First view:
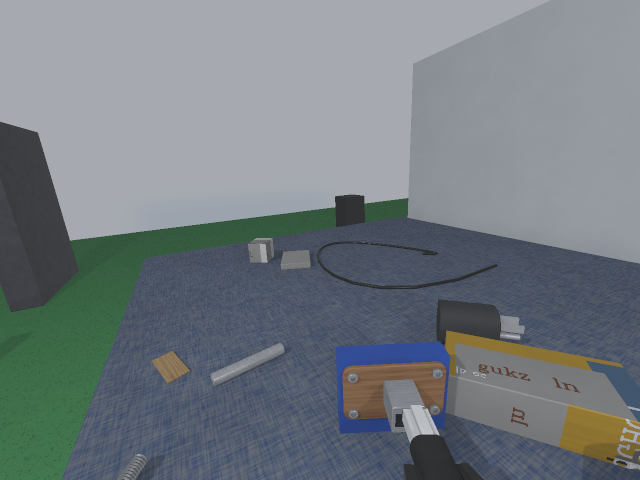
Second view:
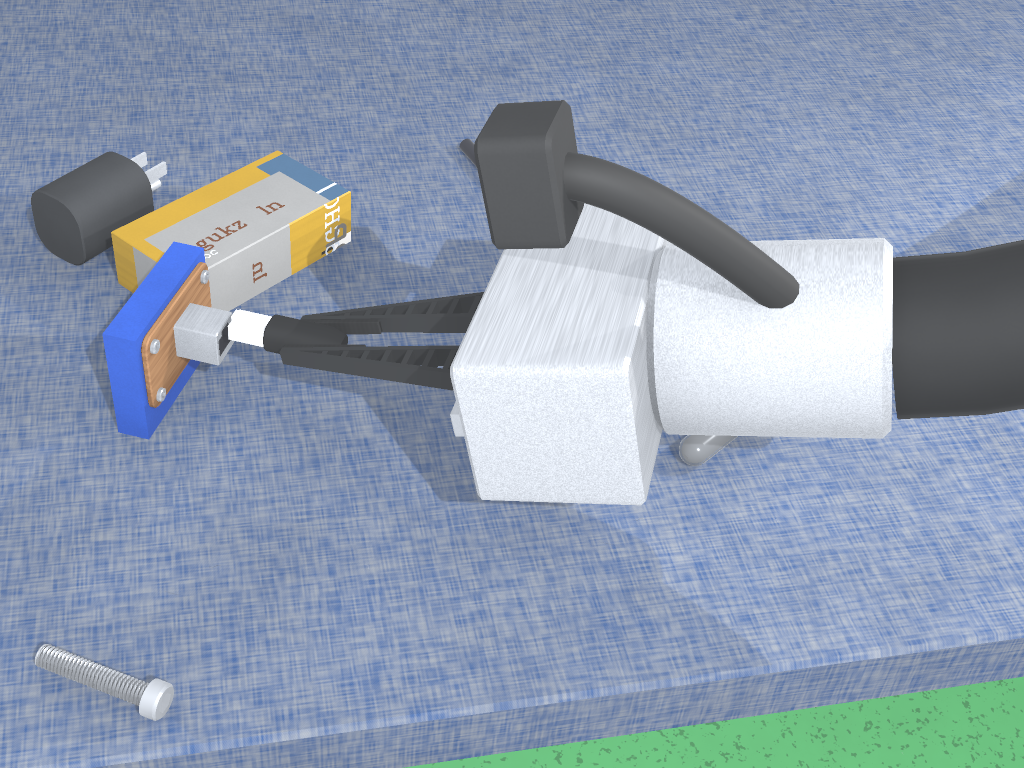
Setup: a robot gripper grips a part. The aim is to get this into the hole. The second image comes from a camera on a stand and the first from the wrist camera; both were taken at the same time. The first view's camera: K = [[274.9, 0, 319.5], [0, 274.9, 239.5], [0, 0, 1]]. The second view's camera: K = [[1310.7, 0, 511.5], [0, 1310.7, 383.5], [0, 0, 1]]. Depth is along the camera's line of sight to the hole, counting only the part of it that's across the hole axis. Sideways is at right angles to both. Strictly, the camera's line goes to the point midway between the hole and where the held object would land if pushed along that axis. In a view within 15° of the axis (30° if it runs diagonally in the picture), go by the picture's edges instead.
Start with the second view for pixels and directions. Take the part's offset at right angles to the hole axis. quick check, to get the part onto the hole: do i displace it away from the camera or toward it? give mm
away from the camera, 3.5 mm
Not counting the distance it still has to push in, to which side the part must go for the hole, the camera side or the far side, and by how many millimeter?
To the far side, 3.5 mm.
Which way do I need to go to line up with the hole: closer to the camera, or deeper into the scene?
Deeper into the scene.
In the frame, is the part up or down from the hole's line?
It's up from the line in the frame.
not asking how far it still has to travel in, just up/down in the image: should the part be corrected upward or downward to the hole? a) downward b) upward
a
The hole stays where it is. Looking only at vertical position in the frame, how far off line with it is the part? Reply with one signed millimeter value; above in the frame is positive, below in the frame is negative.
+6.3 mm
